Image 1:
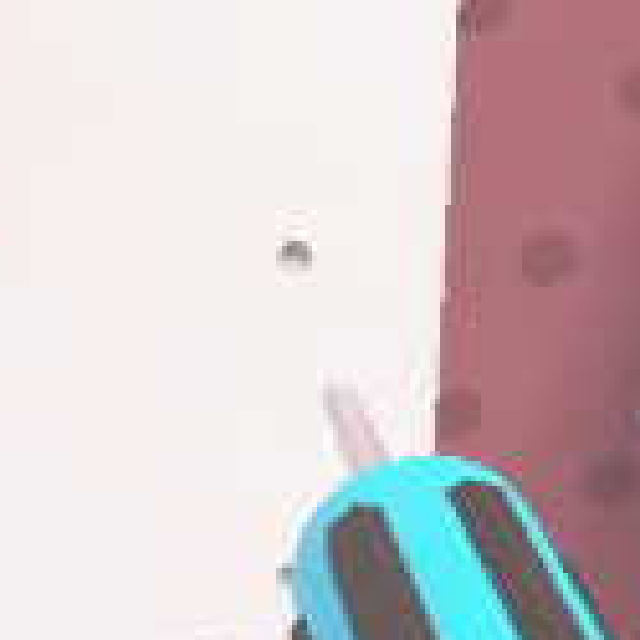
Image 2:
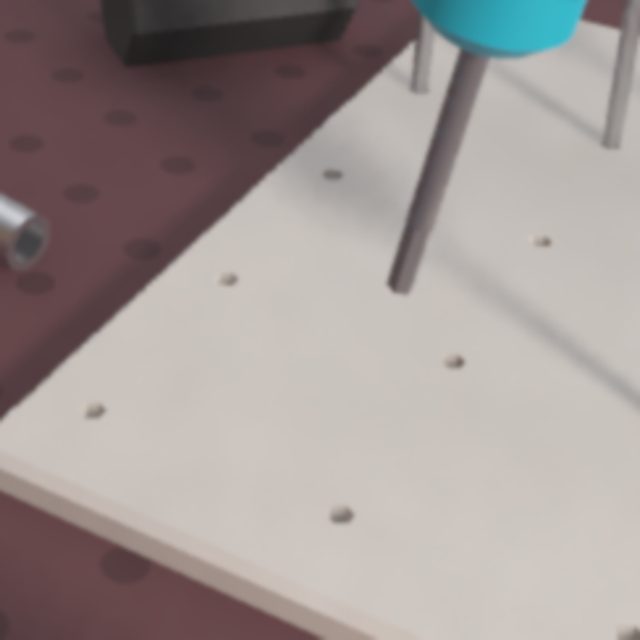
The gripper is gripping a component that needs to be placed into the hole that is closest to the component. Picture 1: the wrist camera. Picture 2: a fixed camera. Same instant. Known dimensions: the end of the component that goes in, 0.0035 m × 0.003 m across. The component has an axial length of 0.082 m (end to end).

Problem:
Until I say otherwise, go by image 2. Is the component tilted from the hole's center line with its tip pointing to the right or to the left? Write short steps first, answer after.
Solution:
Tip at (399, 287)
30 mm back along its center line: (464, 84)
If it were straight, that would be at (424, 67)
The difference has a component of 41.4 px to the right
At about 8.96 px/mm, that's 41.4 / 8.96 = 4.6 mm
Its rear end leans asin(4.6 / 30) = 9° that way, so its tip points to the left
Answer: left
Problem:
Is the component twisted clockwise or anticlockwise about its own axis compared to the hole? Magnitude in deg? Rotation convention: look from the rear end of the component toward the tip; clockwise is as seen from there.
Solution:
Unclear from this view: probably between 25° clockwise and 9° anticlockwise. A closer look or another angle would help.
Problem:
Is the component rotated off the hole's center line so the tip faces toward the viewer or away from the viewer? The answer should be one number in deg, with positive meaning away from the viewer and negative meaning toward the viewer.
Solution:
4
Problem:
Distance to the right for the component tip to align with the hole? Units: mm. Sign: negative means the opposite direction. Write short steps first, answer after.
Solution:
Tip at (399, 287), hole at (340, 514)
Gap along the axis ≈ 37.5 mm
Pushed straight in, it lands at (371, 526)
Its miss has a component of 32.8 px to the right
Scale that way ≈ 7.69 px/mm
Offset = 32.8 / 7.69 = 4.3 mm
Answer: -4.3
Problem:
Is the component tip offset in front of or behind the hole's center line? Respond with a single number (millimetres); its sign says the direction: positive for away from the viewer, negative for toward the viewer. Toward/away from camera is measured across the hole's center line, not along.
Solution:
-1.5
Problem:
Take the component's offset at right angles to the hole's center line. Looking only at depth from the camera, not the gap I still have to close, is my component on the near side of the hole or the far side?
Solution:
It's on the near side.
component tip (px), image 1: (339, 396)
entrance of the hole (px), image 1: (294, 257)
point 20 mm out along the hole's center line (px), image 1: (317, 349)
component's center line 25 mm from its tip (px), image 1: (384, 498)
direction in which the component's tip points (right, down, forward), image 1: [-0.19, -0.43, 0.88]
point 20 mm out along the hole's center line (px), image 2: (352, 391)
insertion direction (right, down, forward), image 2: [-0.04, 0.91, 0.42]
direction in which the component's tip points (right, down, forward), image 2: [-0.18, 0.84, 0.51]
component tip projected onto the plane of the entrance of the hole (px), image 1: (294, 216)
